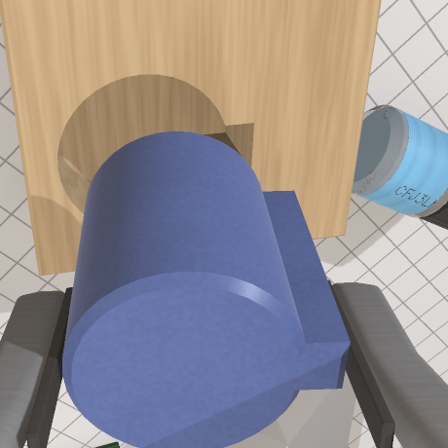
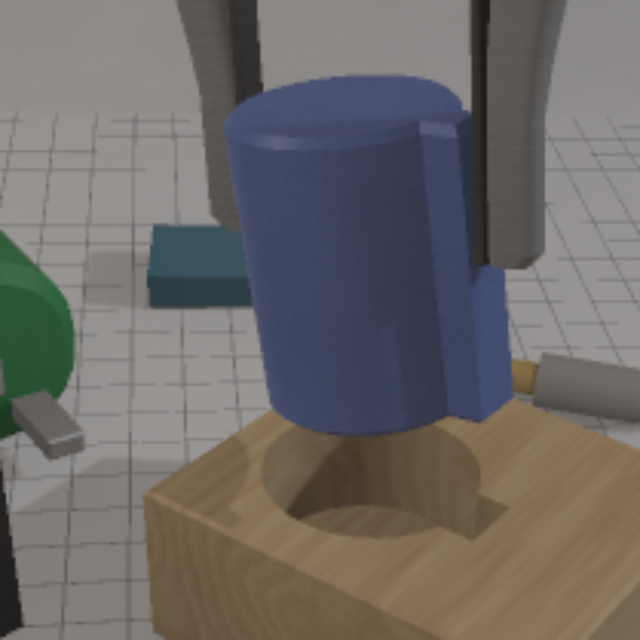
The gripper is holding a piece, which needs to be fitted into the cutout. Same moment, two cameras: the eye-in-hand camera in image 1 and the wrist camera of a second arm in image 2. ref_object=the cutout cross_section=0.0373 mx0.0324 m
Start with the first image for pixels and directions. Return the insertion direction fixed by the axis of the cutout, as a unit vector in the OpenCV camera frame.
[-0.22, -0.54, 0.81]
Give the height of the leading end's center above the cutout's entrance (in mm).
16
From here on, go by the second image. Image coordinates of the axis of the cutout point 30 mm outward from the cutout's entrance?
(378, 290)
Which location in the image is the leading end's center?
(378, 389)
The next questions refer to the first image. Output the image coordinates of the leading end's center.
(174, 210)
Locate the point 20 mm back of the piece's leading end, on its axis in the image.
(179, 279)
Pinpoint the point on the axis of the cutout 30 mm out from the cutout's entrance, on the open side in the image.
(180, 245)
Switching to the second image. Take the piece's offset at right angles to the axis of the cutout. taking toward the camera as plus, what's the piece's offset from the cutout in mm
+3 mm
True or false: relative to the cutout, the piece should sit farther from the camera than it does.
True
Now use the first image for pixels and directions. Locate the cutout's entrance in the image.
(145, 158)
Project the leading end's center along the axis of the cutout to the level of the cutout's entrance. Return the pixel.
(156, 167)
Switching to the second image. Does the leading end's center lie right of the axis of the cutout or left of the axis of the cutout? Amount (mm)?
0 mm
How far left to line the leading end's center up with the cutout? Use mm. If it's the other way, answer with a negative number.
0
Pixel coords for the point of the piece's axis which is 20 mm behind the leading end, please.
(361, 254)
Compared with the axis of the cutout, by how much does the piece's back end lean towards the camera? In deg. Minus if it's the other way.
-6
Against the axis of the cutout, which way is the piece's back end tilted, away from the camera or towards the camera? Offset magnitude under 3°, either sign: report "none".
away
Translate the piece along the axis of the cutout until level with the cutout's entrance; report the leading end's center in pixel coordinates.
(374, 483)
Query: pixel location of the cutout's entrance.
(371, 471)
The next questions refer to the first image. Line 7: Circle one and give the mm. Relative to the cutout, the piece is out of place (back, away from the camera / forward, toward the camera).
Back, away from the camera, 3 mm
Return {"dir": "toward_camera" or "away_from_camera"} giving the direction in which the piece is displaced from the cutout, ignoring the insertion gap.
{"dir": "away_from_camera"}
